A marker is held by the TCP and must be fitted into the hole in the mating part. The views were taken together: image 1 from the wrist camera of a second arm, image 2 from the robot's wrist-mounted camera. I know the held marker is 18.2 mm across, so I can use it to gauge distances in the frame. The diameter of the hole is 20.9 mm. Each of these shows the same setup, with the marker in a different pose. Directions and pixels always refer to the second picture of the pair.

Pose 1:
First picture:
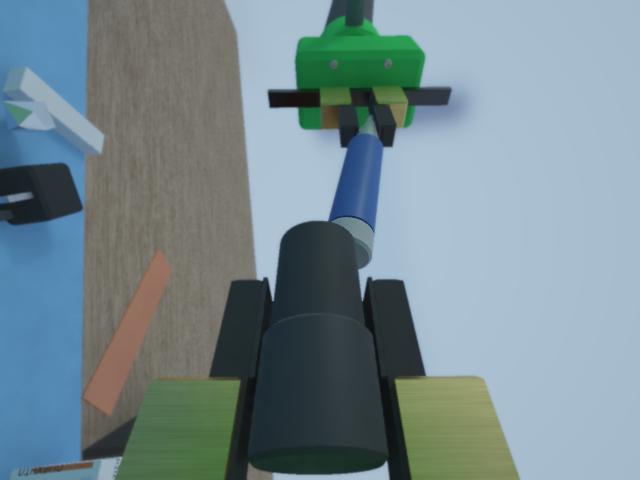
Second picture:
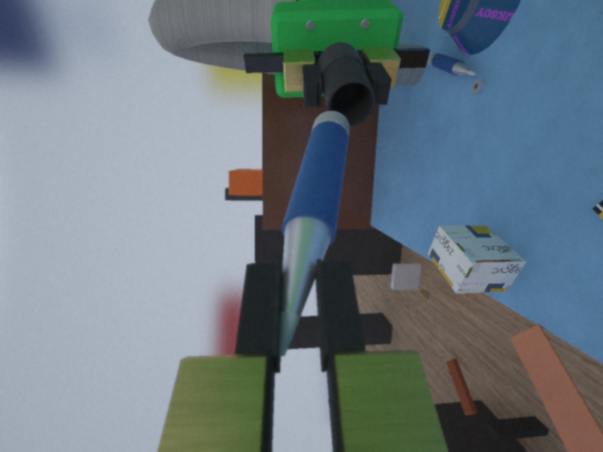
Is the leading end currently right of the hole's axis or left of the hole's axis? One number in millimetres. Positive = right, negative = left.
-12
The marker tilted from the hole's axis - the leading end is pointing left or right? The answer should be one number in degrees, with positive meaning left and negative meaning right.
-11.2
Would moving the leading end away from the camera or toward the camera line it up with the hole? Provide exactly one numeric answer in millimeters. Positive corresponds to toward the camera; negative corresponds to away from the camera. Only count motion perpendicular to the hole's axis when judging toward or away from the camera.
6
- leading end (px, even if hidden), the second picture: x=331, y=127
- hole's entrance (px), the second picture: x=351, y=104
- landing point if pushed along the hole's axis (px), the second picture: x=330, y=123
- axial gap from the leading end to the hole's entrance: 4 mm

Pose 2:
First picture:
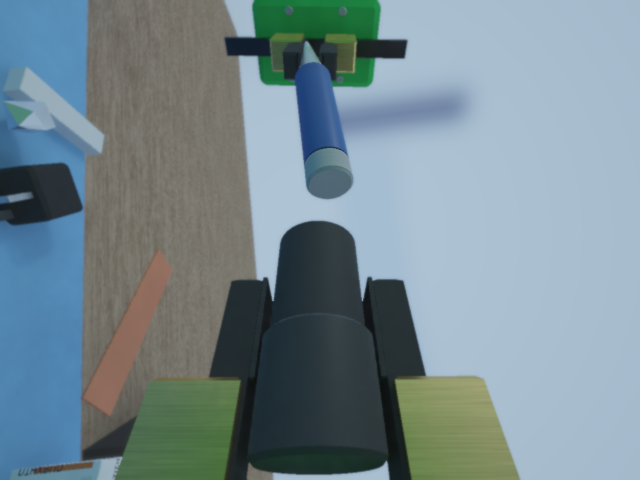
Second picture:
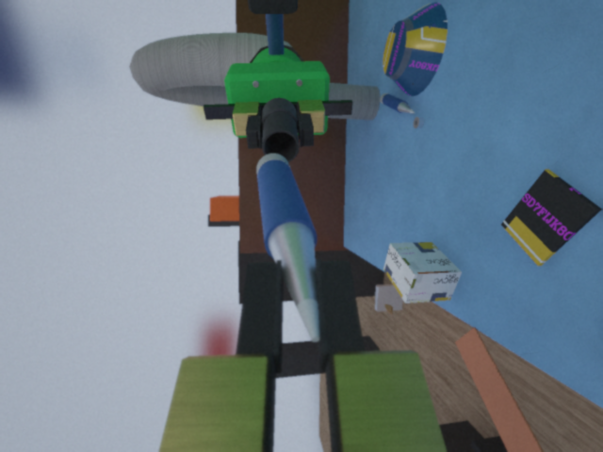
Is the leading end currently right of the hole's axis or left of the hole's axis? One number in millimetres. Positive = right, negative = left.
-5
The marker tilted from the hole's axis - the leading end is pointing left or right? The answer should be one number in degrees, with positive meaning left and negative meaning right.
5.3
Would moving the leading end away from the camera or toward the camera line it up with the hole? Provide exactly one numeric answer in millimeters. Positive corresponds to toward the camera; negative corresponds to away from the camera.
-2
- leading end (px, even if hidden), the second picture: x=273, y=169
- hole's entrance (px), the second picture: x=280, y=147
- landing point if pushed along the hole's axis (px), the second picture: x=273, y=145
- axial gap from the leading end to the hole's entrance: 29 mm
